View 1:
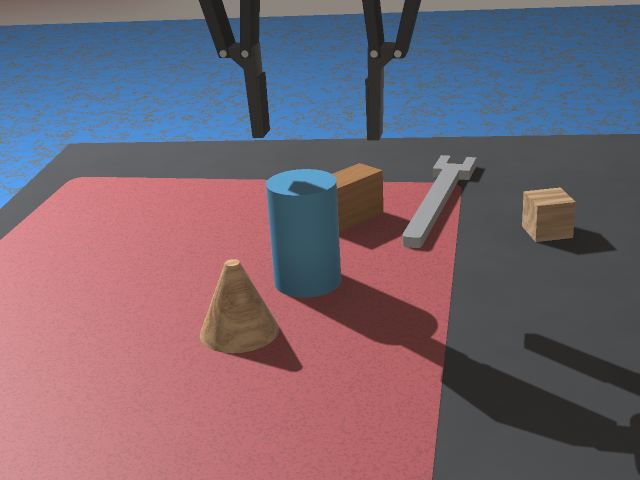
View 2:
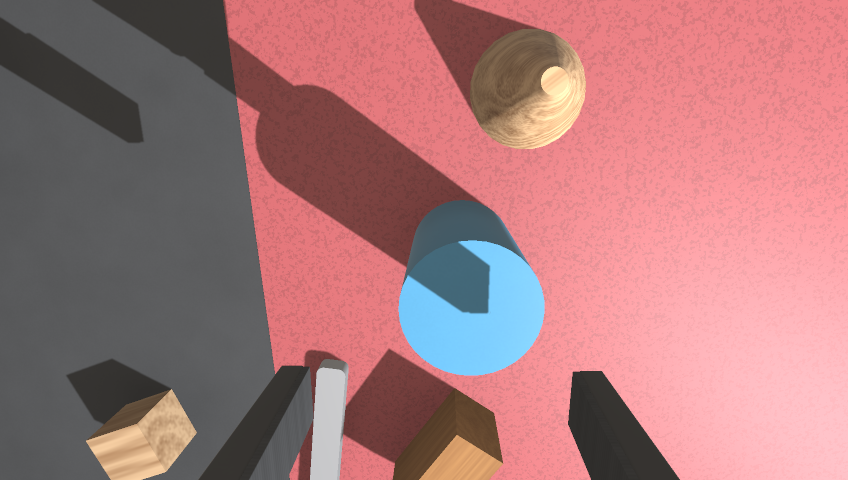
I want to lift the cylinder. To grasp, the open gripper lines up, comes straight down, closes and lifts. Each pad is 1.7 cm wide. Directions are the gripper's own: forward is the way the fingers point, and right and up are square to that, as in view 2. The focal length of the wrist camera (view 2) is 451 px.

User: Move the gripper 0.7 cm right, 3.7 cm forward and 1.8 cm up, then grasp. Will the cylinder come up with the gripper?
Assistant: Yes.

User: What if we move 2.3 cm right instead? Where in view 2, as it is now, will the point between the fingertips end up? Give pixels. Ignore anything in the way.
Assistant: (521, 396)

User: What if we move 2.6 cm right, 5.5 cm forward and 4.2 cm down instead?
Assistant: (502, 406)

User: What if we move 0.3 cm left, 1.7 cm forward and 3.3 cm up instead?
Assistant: (431, 262)

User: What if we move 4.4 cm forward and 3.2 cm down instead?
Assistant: (439, 402)

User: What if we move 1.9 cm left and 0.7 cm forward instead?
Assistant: (374, 380)

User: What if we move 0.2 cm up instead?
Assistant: (439, 387)

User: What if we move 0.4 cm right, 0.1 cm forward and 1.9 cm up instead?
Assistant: (455, 331)
